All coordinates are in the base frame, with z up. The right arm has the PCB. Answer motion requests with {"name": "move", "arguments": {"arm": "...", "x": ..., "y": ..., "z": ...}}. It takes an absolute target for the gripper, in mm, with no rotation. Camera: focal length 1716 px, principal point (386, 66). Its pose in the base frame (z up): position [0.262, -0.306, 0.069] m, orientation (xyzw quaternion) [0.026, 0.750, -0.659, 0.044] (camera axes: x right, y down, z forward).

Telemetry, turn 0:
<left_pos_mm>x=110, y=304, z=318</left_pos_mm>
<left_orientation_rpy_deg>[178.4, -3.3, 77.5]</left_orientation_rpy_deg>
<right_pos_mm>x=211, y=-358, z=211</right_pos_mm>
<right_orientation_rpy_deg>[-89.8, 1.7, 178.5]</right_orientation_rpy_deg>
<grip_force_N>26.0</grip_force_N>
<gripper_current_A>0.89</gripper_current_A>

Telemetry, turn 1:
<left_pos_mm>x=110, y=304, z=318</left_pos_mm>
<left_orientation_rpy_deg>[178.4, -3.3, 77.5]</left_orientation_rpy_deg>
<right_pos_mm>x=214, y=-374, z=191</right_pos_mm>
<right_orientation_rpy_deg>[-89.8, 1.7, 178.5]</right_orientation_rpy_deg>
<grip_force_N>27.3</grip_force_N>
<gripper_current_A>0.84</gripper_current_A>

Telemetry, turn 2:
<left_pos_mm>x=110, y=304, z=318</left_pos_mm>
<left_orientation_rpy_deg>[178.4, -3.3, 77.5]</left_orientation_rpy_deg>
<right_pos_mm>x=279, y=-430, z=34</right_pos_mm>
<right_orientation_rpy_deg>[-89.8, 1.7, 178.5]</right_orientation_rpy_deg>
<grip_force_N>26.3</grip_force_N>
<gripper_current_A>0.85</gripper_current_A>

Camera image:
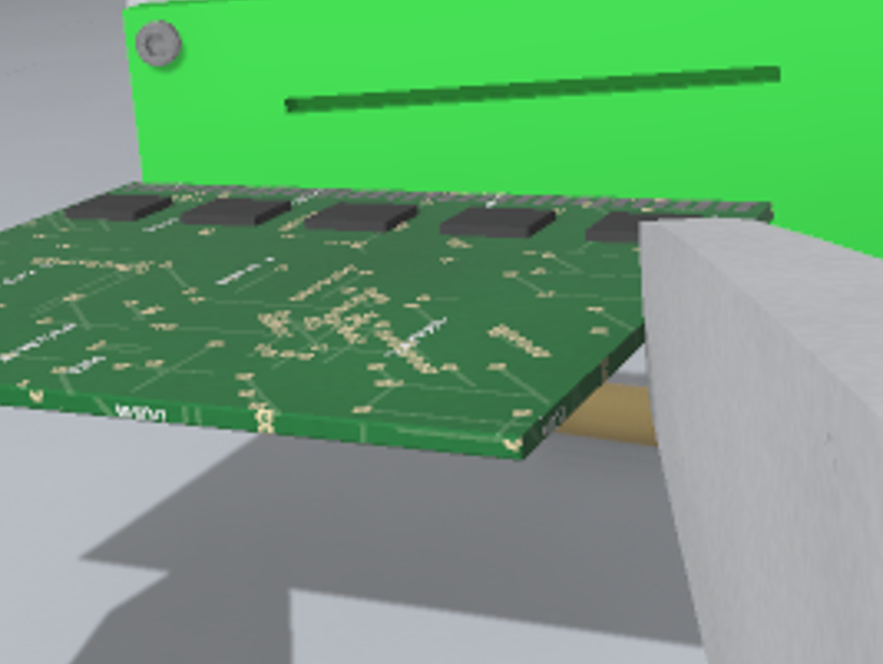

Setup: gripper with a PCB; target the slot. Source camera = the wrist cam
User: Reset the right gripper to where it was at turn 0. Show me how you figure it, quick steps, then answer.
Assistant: Now at x=279, y=-430, z=34
Move by x=-68, y=72, z=177
x: 279 - 68 = 211
y: -430 + 72 = -358
z: 34 + 177 = 211
=> {"name": "move", "arguments": {"arm": "right", "x": 211, "y": -358, "z": 211}}

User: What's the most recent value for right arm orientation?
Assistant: [-89.8, 1.7, 178.5]
